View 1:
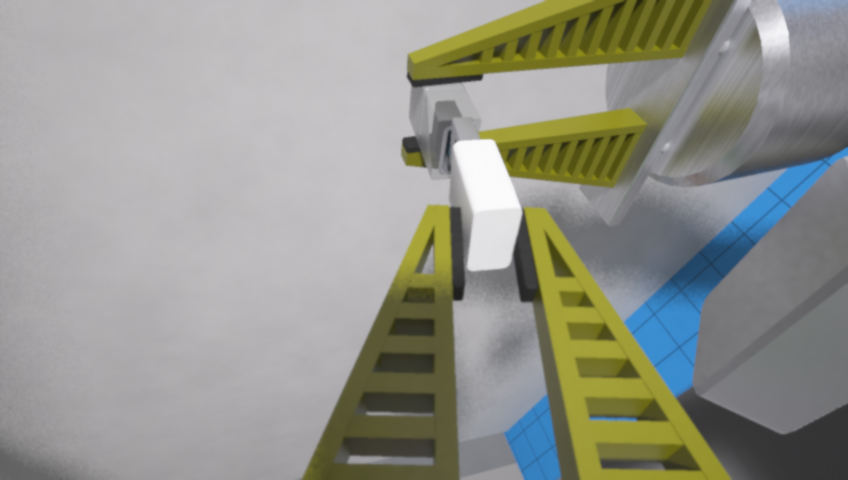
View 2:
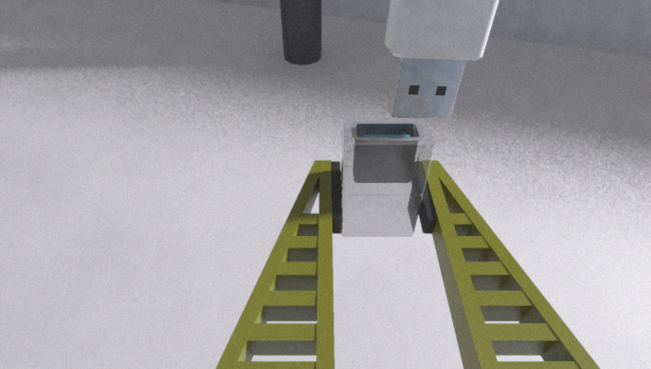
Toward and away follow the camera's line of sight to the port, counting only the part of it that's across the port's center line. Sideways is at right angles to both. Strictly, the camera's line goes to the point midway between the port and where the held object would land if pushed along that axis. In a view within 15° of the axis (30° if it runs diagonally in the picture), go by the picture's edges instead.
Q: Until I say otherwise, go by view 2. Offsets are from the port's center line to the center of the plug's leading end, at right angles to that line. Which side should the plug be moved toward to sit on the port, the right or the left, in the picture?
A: left
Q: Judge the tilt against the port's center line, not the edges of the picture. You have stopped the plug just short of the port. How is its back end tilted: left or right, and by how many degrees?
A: Right, 2°
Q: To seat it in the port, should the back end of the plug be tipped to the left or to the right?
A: left
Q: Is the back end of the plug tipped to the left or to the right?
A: right
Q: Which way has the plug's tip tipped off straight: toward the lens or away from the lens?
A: Toward the lens, by 7°.
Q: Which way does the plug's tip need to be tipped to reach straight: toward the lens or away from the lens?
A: Away from the lens, by 7°.
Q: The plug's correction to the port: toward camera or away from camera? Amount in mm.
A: Toward camera, 2 mm.
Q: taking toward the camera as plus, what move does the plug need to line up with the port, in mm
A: +2 mm
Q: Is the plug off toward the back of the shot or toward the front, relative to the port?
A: Toward the back
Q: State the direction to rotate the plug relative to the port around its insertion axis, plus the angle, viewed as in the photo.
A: clockwise, 4°
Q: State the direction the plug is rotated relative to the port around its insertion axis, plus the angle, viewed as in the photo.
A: counterclockwise, 4°
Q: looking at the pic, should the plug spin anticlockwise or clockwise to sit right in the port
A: clockwise
